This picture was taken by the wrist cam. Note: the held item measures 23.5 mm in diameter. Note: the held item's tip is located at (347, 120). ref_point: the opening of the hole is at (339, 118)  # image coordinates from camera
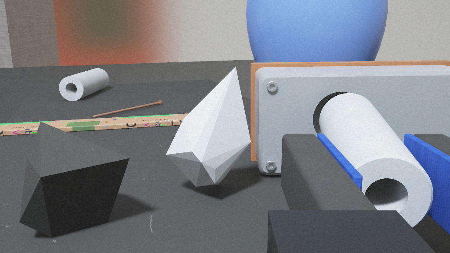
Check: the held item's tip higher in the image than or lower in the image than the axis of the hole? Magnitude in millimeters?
higher, 2 mm
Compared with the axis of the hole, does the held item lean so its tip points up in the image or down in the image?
up
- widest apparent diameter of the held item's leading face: 58 px
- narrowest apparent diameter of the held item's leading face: 53 px
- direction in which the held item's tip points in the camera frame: [0.13, -0.29, 0.95]
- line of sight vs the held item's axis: 18 degrees
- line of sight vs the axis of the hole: 20 degrees
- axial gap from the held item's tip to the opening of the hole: 12 mm
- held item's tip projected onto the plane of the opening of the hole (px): (340, 114)
